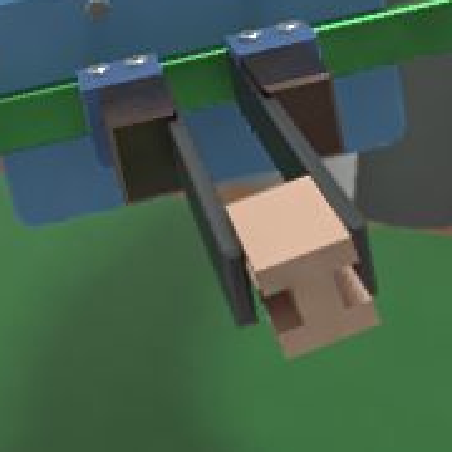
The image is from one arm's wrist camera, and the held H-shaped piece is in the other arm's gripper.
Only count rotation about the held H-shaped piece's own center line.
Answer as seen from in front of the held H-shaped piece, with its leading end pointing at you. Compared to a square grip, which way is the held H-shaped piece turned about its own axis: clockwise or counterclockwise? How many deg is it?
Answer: counterclockwise, 8°

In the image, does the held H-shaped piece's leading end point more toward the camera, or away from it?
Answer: toward

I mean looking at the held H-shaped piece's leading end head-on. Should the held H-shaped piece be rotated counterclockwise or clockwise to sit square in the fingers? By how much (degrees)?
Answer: clockwise, 8°

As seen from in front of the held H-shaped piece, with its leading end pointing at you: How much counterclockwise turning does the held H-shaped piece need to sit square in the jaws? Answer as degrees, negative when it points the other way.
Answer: -8
